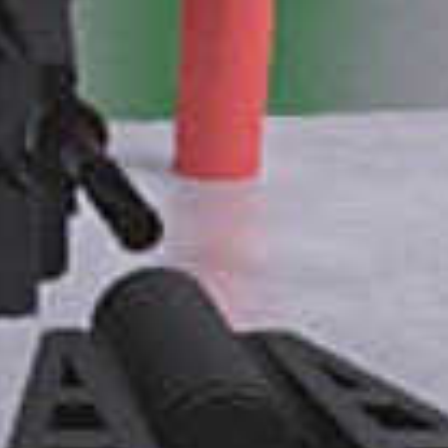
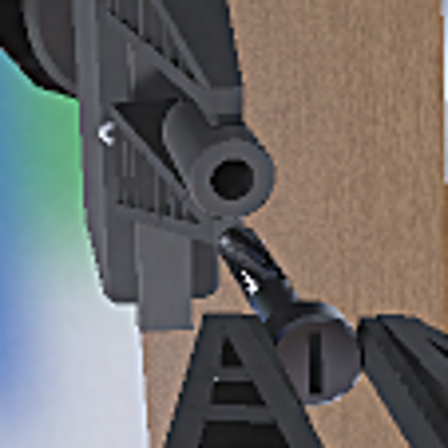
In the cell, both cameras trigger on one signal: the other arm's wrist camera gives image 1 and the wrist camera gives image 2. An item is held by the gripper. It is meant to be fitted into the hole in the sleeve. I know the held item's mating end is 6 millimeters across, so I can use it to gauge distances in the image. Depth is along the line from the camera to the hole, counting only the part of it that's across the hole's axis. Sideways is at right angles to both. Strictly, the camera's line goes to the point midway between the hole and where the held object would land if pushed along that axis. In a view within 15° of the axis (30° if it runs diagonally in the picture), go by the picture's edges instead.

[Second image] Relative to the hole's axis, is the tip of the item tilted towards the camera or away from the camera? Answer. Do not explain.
Away

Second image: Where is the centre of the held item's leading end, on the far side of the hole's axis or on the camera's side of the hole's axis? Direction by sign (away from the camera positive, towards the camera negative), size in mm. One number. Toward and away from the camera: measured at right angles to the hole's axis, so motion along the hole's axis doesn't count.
+1

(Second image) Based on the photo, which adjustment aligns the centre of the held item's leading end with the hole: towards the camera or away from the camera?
Towards

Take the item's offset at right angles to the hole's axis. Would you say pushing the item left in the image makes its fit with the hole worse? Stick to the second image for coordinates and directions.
Yes

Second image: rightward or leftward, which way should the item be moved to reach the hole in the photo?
rightward

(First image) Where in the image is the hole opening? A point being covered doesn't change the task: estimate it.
x=150, y=322

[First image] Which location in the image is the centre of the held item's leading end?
x=141, y=232

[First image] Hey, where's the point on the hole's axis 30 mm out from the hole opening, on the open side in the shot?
x=97, y=228

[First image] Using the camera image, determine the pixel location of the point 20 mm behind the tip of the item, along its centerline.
x=102, y=181

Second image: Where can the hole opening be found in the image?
x=232, y=179

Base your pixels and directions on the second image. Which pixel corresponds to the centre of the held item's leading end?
x=238, y=243

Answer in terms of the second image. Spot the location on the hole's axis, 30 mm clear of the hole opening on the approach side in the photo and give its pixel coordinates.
x=273, y=243

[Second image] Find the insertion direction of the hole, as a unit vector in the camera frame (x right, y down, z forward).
[0.00, -0.39, 0.92]

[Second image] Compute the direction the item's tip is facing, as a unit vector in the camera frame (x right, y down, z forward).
[0.00, -0.36, 0.93]

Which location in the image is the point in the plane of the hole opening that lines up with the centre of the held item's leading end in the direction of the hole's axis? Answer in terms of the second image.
x=213, y=200

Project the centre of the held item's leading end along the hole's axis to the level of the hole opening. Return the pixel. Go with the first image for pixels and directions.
x=182, y=297

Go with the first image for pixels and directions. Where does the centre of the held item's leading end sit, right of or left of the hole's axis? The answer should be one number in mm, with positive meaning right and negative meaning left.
+4
